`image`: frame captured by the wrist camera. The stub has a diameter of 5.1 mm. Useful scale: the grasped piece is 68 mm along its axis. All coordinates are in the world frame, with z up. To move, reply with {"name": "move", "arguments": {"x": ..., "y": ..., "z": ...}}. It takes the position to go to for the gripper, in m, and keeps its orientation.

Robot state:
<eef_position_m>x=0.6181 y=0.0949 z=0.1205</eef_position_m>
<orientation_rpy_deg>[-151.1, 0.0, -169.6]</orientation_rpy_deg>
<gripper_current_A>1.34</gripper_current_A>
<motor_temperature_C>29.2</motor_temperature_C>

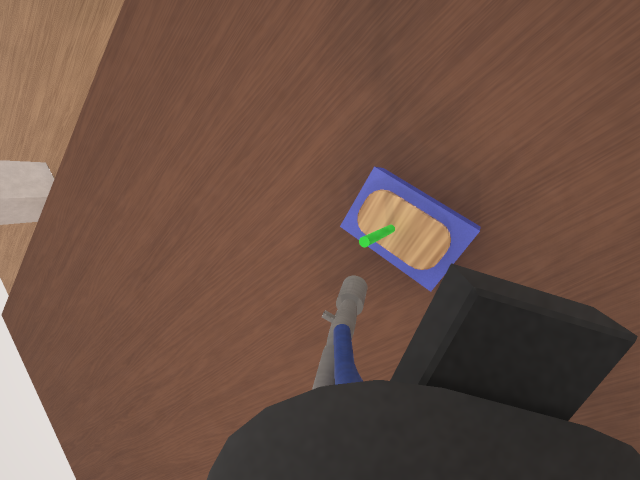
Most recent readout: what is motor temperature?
29.2 C
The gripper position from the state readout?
x=0.6181 y=0.0949 z=0.1205
